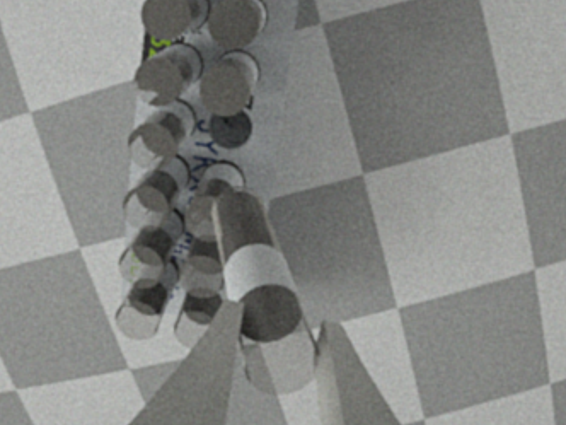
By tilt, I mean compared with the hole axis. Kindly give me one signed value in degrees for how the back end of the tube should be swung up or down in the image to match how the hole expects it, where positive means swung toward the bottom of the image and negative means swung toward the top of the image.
-5°

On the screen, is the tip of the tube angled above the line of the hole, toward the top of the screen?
Yes

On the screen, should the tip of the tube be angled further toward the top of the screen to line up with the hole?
No

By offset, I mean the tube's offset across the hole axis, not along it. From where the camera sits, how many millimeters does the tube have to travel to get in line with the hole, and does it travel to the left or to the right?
6.0 mm, to the left

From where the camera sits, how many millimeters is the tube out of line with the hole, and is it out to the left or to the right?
6.0 mm, to the right

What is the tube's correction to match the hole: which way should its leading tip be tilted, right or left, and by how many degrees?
Right, 12 degrees

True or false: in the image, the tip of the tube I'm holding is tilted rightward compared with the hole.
False

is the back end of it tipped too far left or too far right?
right

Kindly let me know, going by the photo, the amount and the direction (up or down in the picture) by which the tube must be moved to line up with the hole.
Up, 9.1 mm

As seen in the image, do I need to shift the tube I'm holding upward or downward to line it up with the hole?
upward

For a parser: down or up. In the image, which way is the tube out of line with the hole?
down
